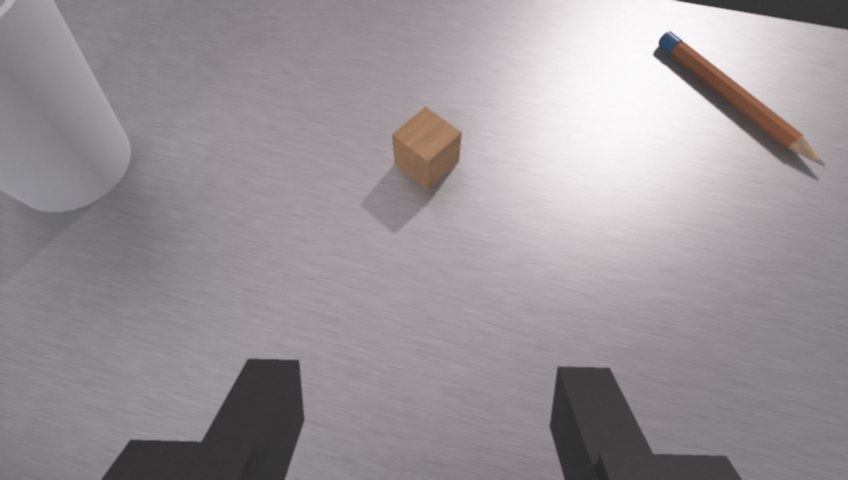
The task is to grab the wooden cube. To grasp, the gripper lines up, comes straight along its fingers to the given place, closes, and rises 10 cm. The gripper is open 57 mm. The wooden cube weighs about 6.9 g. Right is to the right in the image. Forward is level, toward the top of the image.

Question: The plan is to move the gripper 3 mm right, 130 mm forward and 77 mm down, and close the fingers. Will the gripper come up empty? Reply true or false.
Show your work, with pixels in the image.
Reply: Open fingertips: (371, 143) and (493, 145)
Their height above the table: 14 mm
Way in: clear.
The fingers overlap it by 17 mm from their tips.
Width at the pads: 31 mm
Once gripped, the pads press on it head-on.
Weight: about 6.9 g
Center of mass: (426, 148)
The pads can hold that.
Answer: false

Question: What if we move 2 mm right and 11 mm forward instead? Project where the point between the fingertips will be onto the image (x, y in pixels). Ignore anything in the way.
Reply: (435, 345)

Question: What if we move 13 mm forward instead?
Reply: (427, 338)

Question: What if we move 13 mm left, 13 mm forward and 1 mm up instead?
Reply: (372, 337)

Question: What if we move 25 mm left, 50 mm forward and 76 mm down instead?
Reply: (363, 304)
